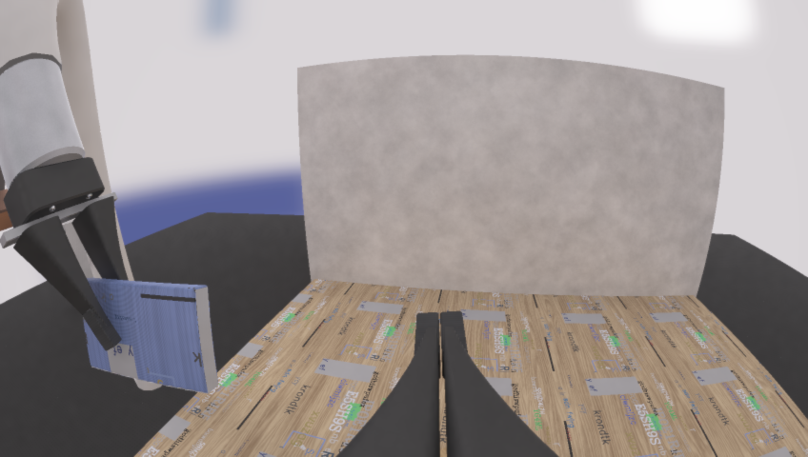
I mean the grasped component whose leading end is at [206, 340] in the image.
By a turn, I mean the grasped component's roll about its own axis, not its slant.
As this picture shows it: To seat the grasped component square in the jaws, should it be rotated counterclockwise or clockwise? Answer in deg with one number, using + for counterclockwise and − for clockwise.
18
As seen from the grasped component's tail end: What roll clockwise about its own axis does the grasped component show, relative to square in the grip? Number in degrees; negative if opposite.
-18
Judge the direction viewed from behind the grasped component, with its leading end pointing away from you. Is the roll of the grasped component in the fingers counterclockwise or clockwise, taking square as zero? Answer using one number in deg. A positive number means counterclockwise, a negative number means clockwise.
18
